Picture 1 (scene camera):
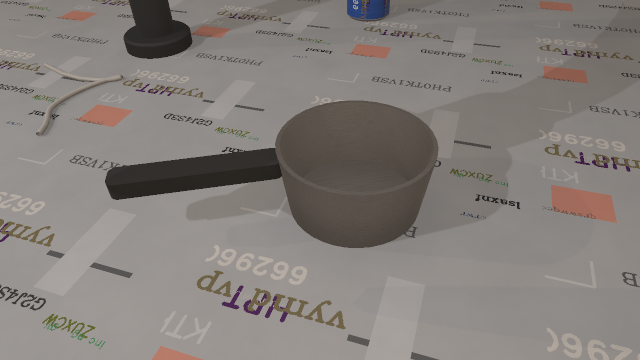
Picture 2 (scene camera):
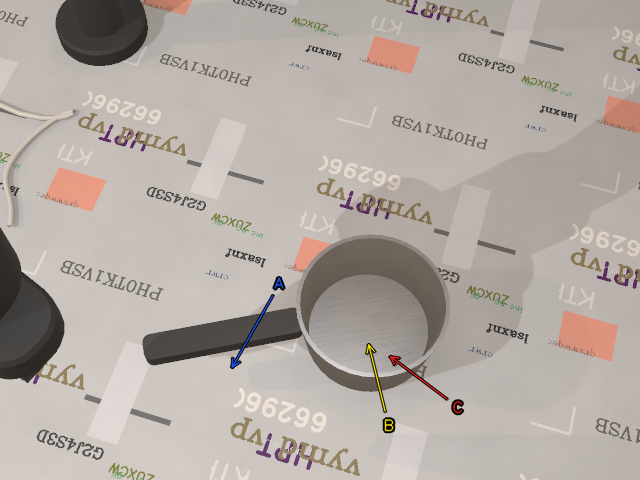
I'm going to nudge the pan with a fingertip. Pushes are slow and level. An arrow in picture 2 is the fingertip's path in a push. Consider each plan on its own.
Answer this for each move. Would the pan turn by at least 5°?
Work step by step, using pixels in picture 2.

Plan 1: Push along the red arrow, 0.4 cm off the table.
Center of mass: (359, 322)
Path: (446, 398) to (390, 356)
Looking along the push, its line passes 0.1 cm left of the center of mass.
That leaves almost no lever to turn it.
Answer: No.

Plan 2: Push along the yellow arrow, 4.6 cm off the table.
Center of mass: (359, 322)
Path: (385, 411) to (368, 344)
The line of the push goes through the center of mass.
That leaves almost no lever to turn it.
Answer: No.
